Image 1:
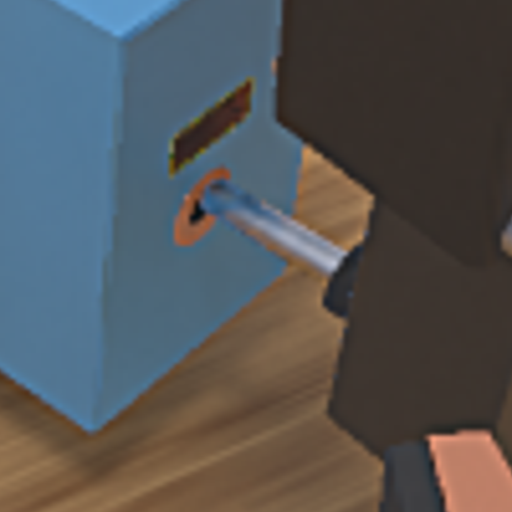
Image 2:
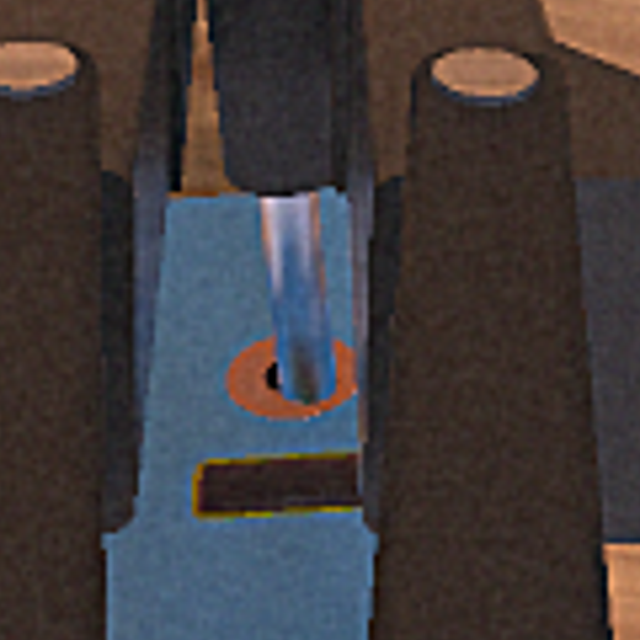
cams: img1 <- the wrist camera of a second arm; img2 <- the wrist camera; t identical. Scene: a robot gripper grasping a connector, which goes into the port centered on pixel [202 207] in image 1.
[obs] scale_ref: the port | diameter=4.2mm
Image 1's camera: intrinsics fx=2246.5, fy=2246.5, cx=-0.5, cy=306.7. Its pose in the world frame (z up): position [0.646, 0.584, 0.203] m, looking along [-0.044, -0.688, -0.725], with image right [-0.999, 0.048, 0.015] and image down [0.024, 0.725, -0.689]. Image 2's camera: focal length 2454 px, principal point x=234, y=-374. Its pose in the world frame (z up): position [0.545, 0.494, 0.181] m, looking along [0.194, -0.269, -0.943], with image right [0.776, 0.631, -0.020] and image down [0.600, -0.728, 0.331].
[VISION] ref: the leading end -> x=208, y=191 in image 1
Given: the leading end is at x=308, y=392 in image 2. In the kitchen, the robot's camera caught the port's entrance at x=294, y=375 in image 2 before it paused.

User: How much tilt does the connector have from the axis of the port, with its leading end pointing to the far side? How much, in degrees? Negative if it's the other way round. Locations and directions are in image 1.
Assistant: 0
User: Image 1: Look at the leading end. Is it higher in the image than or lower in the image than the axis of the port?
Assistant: Higher
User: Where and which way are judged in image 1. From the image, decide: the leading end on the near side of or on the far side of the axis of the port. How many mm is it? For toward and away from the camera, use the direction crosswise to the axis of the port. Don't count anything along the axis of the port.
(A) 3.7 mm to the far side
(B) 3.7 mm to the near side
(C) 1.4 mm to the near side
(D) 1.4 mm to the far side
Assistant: B
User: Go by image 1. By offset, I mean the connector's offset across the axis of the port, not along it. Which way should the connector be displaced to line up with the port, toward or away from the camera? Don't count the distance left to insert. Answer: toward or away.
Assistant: away
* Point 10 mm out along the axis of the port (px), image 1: x=276, y=252
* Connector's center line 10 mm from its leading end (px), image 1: x=284, y=237
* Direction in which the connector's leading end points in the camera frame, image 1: [-0.74, -0.50, 0.46]
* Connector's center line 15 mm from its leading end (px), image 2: x=289, y=203
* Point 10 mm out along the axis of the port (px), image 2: x=280, y=252
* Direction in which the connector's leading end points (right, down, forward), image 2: [0.10, 0.94, 0.33]
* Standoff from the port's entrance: 1.4 mm
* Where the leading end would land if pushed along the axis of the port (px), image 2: x=310, y=409
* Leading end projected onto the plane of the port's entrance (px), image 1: x=198, y=185
